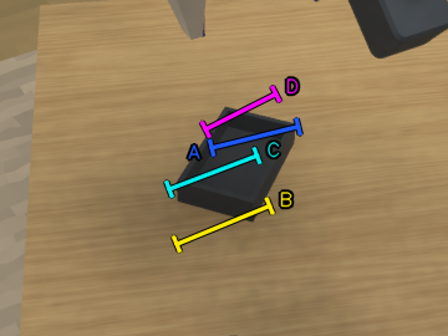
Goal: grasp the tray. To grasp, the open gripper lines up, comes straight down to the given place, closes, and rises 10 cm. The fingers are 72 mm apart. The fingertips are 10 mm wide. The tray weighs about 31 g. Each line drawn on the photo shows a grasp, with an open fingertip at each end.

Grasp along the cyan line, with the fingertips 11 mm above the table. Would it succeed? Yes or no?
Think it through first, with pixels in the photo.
Open fingertips: (169, 189) and (256, 155)
Way in: clear.
The fingers overlap it by 8 mm from their tips.
Width at the pads: 17 mm
Once gripped, the pads press on it about 15° from head-on.
Weight: about 31 g
Center of mass: (238, 164), 46 mm horizontally from the middle of where it's gripped
The pads can hold that.
Answer: Yes
